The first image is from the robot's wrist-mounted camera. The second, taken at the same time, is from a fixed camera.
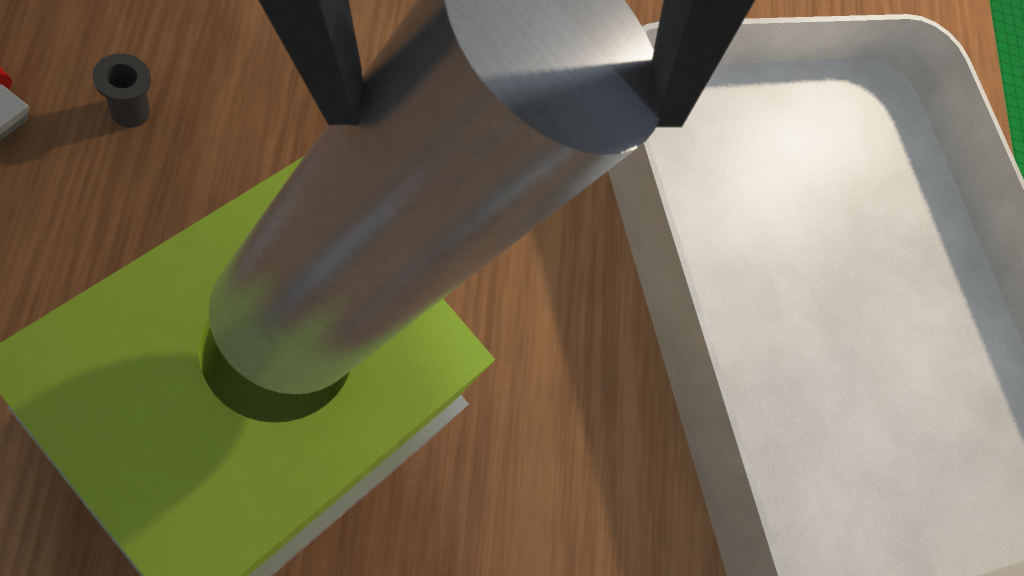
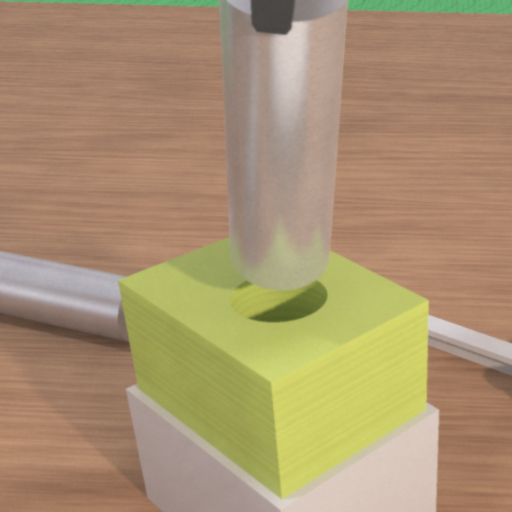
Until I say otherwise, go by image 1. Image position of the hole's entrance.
[278, 348]
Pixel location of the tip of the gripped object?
[289, 317]
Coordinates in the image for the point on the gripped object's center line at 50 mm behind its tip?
[404, 199]
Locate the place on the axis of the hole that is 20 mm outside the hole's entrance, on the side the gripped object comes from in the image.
[281, 319]
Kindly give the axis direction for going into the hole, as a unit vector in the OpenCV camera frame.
[-0.28, 0.34, 0.90]
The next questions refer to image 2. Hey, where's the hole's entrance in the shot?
[278, 296]
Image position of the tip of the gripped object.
[280, 254]
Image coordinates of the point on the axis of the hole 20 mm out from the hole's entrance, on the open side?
[274, 241]
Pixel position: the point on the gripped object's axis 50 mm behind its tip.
[282, 123]
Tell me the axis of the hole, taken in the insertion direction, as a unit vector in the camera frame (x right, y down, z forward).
[-0.02, 0.83, 0.55]
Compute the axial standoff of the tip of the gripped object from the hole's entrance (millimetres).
16.3 mm
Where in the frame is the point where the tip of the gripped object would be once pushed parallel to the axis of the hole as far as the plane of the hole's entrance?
[283, 298]
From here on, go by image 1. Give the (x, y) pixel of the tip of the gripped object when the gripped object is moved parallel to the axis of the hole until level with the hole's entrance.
[286, 341]
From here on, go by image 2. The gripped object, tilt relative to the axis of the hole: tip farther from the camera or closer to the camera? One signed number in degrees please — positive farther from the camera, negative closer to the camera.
17
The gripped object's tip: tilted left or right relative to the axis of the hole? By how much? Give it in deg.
Left, 4 deg
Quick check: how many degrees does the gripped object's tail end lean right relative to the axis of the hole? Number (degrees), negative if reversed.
4
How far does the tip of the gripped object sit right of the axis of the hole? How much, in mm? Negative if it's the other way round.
1.5
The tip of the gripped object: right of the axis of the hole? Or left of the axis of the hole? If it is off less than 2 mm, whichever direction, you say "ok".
ok
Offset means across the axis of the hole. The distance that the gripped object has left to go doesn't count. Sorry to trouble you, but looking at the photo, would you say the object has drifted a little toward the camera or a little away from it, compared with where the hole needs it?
toward
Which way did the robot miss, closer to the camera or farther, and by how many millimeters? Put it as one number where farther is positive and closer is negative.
-1.7 mm
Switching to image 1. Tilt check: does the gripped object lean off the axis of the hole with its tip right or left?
Left
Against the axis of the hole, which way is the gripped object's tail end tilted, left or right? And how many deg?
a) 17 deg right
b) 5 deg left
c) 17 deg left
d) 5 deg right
a
